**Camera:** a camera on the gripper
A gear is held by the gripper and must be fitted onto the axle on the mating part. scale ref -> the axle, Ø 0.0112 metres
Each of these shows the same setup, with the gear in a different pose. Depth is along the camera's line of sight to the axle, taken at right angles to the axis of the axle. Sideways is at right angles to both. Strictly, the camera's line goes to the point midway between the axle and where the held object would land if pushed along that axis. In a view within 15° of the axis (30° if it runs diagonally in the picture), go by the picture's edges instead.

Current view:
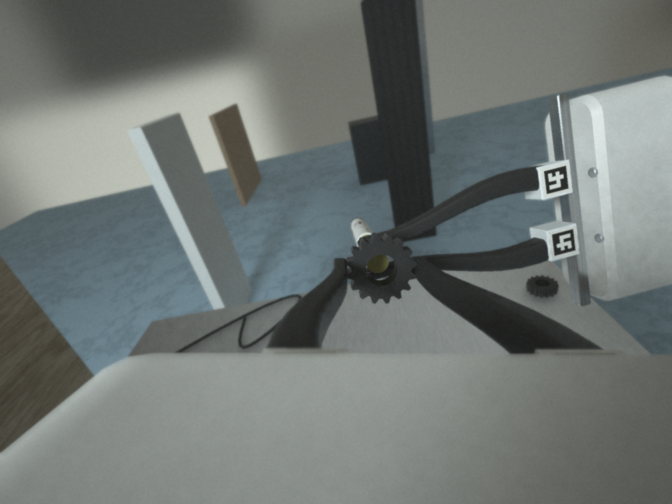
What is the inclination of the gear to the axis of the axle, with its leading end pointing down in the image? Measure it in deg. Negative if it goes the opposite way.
0.0
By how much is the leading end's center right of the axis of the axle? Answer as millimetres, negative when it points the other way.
0.0
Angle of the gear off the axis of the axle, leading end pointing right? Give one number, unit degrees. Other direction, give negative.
0.0
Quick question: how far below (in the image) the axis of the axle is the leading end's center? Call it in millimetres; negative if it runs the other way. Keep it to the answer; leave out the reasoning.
0.0
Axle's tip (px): (377, 262)

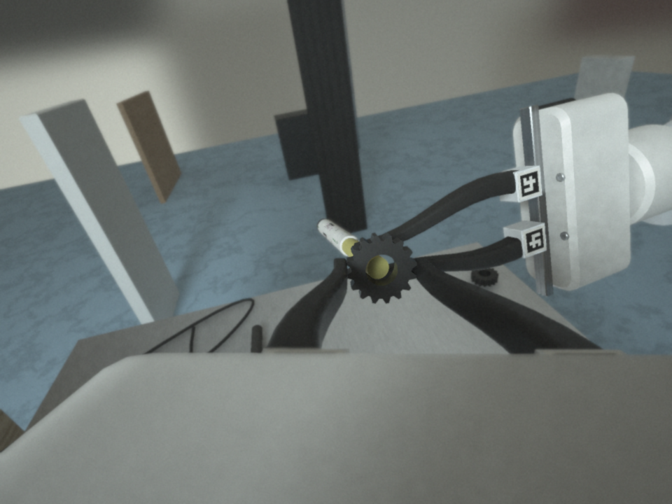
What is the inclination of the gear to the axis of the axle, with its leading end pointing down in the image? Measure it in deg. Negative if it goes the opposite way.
0.9
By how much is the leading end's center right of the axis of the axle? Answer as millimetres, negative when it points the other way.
-1.1
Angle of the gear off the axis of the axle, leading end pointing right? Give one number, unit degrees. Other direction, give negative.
11.9
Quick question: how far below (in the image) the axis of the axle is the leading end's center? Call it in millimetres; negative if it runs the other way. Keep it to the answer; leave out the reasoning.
-2.6
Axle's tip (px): (378, 268)

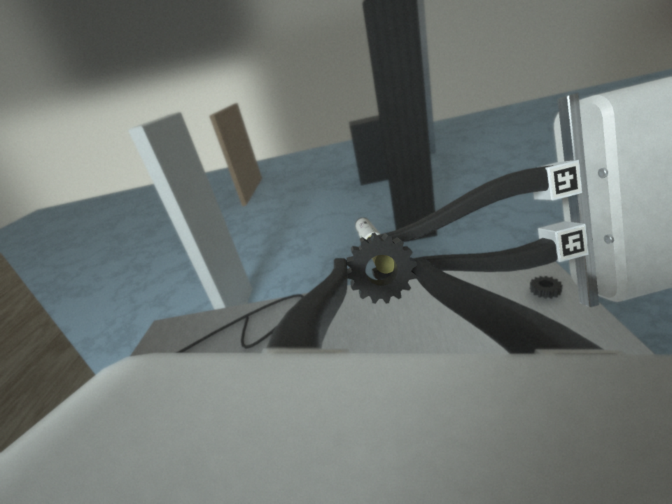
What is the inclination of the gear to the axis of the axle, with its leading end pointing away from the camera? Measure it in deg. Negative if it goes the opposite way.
0.0
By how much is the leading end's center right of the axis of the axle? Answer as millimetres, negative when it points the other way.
-3.7
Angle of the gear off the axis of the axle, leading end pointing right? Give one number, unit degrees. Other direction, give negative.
0.0
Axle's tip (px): (386, 262)

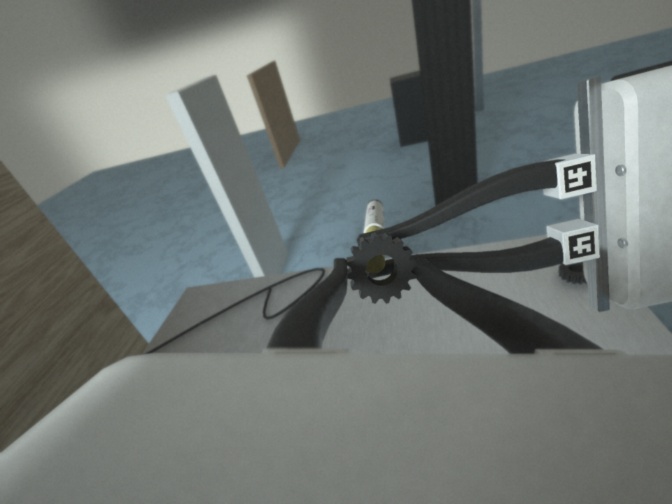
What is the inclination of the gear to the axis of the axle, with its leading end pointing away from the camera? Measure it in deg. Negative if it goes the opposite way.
6.0
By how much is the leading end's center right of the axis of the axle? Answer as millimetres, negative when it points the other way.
2.6
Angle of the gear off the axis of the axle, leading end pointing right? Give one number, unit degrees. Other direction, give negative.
-6.6
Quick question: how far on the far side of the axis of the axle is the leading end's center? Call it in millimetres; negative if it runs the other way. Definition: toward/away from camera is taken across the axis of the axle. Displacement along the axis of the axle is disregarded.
0.4
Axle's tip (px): (373, 262)

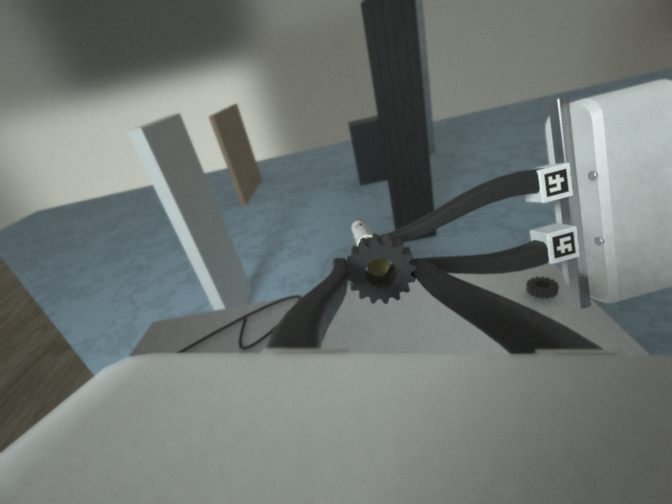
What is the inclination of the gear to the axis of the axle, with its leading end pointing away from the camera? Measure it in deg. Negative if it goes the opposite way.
-6.6
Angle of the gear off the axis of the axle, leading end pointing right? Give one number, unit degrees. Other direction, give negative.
8.3
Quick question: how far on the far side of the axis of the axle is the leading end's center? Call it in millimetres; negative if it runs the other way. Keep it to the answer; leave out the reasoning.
-1.6
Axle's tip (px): (378, 265)

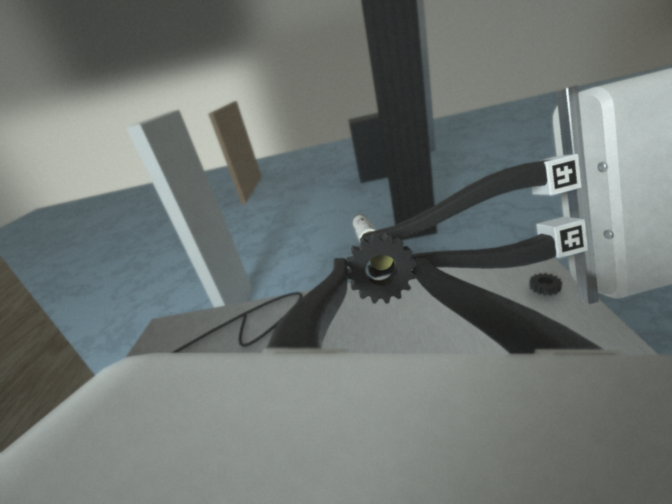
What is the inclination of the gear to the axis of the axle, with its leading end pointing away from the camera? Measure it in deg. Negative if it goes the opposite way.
0.0
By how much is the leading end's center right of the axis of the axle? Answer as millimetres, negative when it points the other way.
-2.5
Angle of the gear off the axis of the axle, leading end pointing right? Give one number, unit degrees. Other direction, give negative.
0.0
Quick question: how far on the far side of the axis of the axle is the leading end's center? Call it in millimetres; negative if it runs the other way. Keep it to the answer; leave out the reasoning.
1.5
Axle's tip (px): (381, 259)
